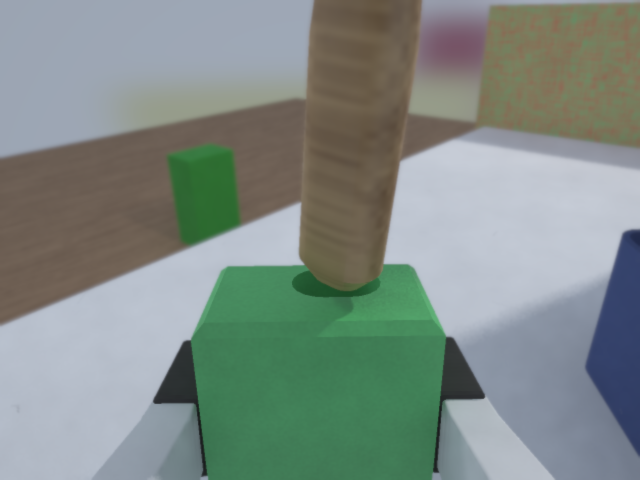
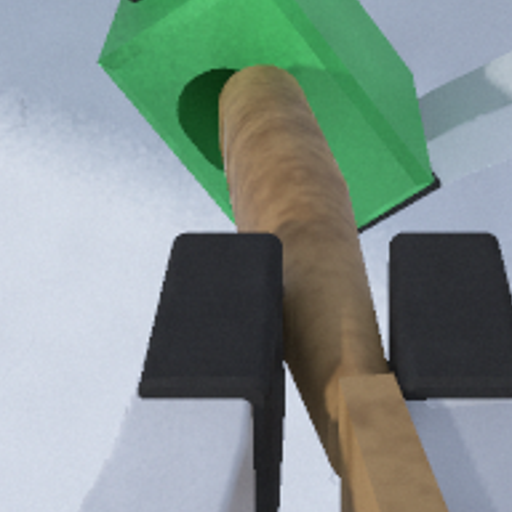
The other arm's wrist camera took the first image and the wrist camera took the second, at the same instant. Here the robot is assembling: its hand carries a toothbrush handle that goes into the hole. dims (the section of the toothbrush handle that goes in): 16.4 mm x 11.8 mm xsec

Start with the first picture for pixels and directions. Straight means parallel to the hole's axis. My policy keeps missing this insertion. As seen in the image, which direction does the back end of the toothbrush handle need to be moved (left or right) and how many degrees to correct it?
Left, 5 degrees
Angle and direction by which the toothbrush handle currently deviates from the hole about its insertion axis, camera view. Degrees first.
35° clockwise
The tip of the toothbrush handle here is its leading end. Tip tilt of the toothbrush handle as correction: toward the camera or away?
As correction, the tip should be tilted 11° toward the camera.
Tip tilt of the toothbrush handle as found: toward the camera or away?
As found, the tip is tilted 11° away from the camera.
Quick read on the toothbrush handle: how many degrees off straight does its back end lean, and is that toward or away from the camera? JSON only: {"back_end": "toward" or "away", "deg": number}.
{"back_end": "toward", "deg": 11}
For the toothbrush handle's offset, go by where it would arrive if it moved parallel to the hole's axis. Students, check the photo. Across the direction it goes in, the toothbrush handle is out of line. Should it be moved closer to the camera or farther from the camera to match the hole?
Farther
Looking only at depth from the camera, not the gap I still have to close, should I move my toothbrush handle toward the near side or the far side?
Toward the far side.
